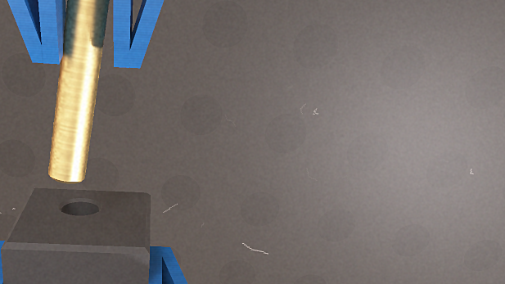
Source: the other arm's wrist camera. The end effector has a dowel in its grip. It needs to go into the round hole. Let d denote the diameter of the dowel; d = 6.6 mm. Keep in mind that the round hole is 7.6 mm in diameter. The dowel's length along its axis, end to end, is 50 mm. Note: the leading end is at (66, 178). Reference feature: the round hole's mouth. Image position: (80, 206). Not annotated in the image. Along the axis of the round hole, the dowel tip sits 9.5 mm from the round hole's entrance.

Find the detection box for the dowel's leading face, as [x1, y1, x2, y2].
[51, 173, 81, 183]
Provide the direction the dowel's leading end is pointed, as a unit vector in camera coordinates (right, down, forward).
[-0.19, 0.90, 0.38]
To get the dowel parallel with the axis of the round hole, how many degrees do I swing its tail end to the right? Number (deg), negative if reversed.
-8
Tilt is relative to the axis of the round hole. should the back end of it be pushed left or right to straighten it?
left
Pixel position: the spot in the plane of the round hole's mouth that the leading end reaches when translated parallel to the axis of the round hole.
(67, 225)
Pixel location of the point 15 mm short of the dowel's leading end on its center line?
(76, 96)
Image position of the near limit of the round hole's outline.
(80, 214)
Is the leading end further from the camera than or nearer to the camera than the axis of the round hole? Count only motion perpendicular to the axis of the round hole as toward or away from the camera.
nearer
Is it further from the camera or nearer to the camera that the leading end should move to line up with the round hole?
further
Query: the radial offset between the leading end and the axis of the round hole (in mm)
8.9
